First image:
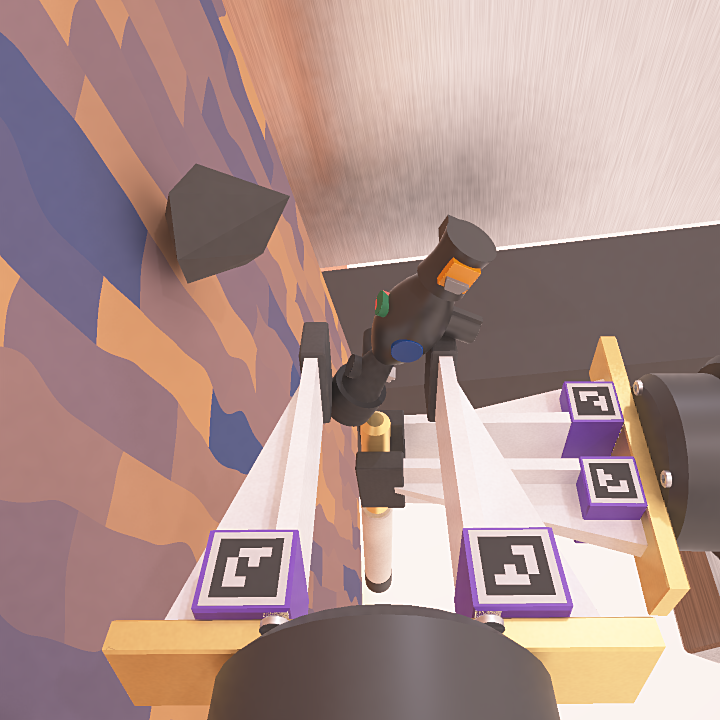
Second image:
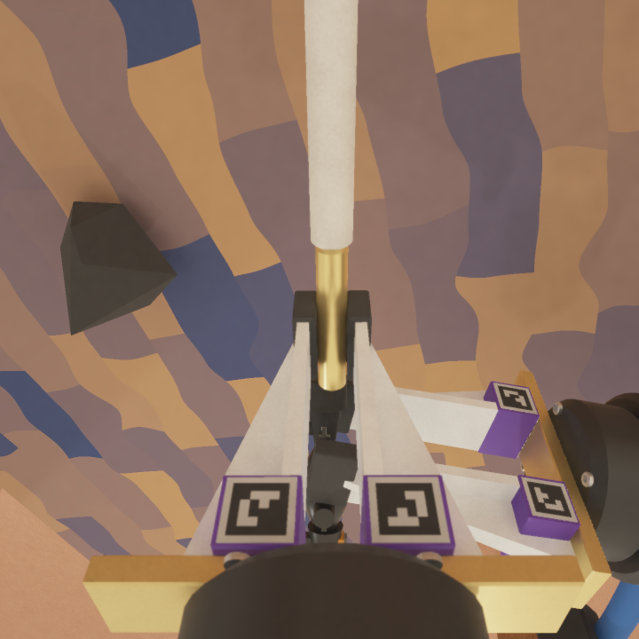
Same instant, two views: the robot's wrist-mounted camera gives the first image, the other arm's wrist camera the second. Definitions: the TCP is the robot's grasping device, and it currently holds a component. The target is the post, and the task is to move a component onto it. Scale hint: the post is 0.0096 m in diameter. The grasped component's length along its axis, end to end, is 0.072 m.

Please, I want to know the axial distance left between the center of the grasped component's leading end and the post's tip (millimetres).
3.7 mm
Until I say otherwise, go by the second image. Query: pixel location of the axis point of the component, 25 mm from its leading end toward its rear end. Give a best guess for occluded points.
(324, 442)
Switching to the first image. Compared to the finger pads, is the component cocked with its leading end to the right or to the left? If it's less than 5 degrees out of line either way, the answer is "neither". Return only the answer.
left
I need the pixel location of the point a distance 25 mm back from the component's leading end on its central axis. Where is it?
(382, 357)
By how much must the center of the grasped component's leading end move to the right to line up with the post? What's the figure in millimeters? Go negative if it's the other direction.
8.7
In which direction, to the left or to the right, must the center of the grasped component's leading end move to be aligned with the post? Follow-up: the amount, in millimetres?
right, 8.7 mm
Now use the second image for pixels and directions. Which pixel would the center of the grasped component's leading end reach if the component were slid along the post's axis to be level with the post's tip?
(324, 368)
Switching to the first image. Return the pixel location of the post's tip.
(375, 419)
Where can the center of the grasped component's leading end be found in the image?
(346, 404)
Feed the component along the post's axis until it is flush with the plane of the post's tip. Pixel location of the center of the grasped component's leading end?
(347, 411)
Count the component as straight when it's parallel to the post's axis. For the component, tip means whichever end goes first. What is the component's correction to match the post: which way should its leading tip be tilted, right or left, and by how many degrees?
Right, 26 degrees
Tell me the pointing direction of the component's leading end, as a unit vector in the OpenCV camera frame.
[-0.43, 0.58, 0.69]
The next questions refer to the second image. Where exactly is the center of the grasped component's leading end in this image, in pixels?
(324, 376)
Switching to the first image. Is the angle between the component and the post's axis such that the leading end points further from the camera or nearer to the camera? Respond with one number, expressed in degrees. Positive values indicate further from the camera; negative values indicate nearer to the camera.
3
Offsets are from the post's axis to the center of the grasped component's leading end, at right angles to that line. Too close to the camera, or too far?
Too far.
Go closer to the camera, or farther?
Closer.
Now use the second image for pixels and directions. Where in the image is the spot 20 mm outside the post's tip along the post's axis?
(332, 426)
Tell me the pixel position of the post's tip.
(332, 385)
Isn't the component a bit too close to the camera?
No
